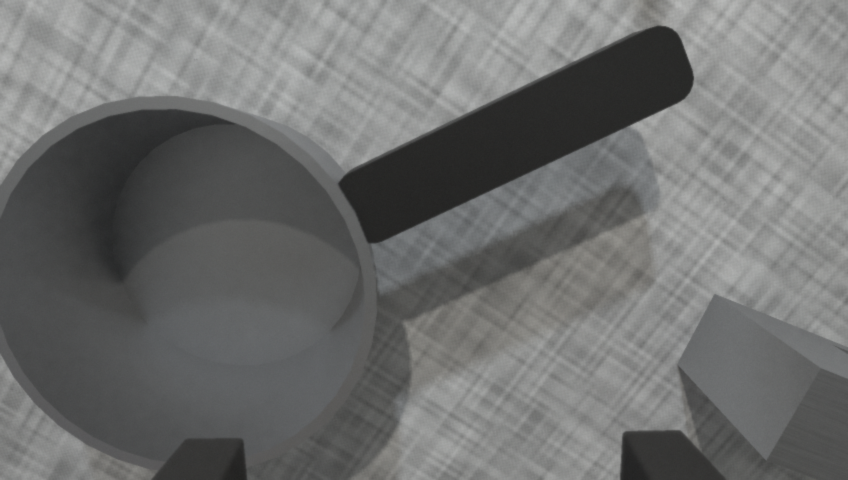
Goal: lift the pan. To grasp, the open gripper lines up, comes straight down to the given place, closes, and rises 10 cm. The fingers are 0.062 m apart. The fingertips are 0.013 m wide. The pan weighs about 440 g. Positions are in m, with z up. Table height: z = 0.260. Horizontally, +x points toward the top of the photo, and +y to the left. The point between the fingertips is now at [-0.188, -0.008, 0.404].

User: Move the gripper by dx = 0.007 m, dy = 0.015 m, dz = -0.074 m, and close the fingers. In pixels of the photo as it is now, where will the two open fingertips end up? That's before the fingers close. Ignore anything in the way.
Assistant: [266, 293] and [489, 288]

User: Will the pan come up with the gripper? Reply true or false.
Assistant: false
